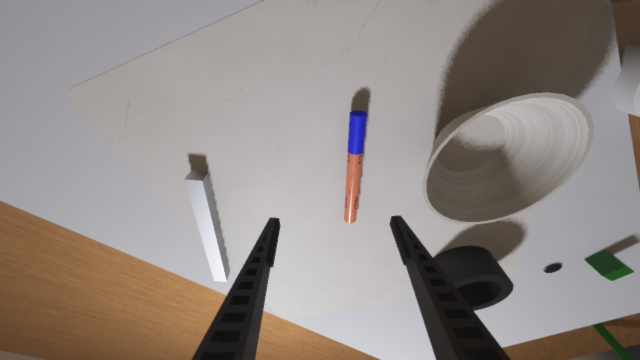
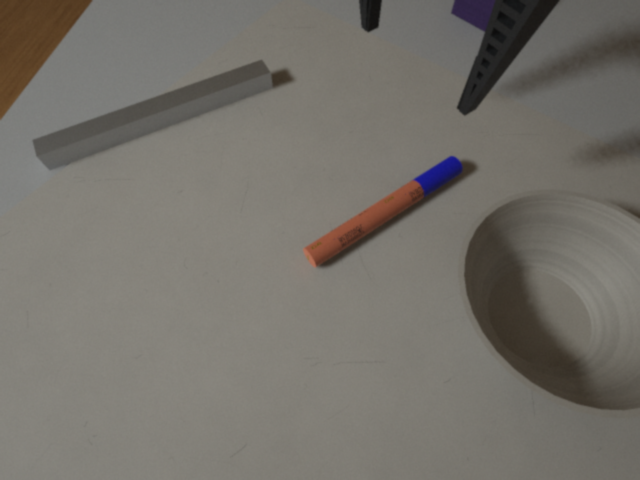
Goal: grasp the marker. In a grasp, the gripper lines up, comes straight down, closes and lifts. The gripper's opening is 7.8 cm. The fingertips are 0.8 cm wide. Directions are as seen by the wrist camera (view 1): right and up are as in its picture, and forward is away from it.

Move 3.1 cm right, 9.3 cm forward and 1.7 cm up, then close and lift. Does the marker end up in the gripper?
No

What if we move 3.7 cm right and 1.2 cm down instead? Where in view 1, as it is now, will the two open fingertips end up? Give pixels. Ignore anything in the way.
(332, 238) and (442, 236)

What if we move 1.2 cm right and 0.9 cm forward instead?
(298, 219) and (403, 217)

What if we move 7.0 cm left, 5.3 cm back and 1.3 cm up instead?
(113, 214) and (277, 211)

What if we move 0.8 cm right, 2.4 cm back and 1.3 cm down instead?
(286, 250) and (415, 248)

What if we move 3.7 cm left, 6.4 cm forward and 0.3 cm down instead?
(254, 212) and (332, 211)

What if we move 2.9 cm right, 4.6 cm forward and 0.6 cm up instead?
(321, 206) and (406, 204)

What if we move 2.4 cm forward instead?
(285, 216) and (381, 214)

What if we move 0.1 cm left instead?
(278, 221) and (388, 219)
